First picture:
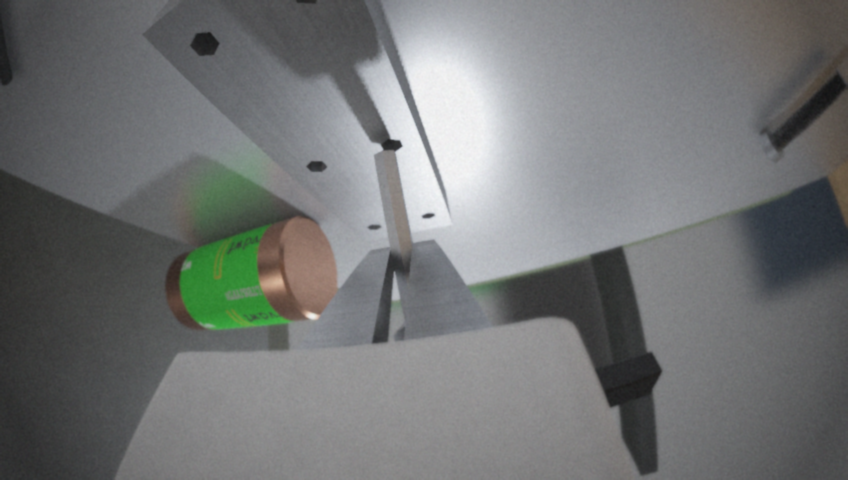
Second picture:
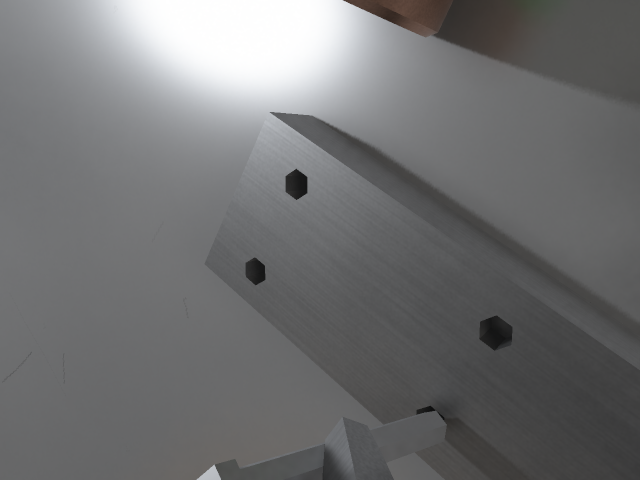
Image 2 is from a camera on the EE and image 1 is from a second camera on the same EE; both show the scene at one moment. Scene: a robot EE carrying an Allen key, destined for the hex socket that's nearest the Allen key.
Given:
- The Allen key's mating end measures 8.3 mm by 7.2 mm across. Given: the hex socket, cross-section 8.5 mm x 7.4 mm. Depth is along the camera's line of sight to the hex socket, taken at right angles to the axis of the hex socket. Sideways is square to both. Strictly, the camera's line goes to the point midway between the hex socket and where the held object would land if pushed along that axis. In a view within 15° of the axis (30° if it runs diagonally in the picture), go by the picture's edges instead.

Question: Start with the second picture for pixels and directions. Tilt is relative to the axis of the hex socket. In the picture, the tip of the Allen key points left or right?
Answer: right

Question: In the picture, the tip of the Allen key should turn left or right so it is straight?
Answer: left

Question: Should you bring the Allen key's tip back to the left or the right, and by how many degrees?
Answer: The left, 18°

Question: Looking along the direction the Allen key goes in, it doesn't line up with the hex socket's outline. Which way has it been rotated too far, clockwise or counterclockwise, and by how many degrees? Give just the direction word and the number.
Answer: clockwise 3

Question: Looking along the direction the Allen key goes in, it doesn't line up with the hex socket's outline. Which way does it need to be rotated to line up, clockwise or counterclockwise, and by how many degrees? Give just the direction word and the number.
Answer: counterclockwise 3

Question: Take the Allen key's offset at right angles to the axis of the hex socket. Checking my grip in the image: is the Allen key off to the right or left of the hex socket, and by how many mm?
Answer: Right, 1.6 mm

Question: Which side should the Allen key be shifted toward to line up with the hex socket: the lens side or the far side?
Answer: the far side
